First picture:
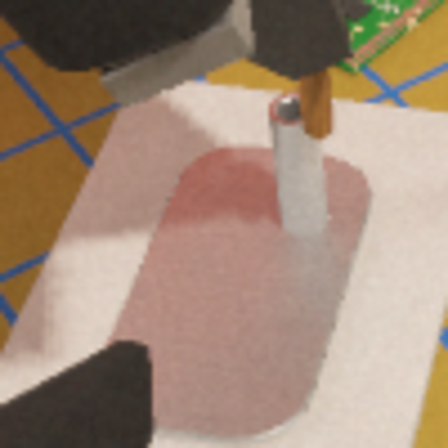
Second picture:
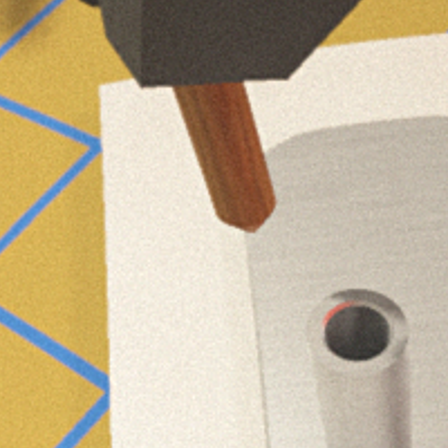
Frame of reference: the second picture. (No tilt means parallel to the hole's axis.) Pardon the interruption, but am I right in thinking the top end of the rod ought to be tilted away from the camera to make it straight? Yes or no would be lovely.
No
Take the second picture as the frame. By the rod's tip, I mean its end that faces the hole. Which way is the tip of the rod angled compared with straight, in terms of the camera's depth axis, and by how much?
Toward the camera, 3°
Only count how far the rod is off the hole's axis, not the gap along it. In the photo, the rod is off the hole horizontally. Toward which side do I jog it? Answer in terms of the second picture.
The right side
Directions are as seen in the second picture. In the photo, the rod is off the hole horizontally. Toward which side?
The left side
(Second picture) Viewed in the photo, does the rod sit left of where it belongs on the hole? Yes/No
Yes
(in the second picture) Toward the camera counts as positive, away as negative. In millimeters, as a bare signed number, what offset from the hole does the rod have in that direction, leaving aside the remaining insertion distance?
-10.6
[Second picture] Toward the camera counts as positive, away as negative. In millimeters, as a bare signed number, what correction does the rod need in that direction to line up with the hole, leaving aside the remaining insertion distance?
10.6
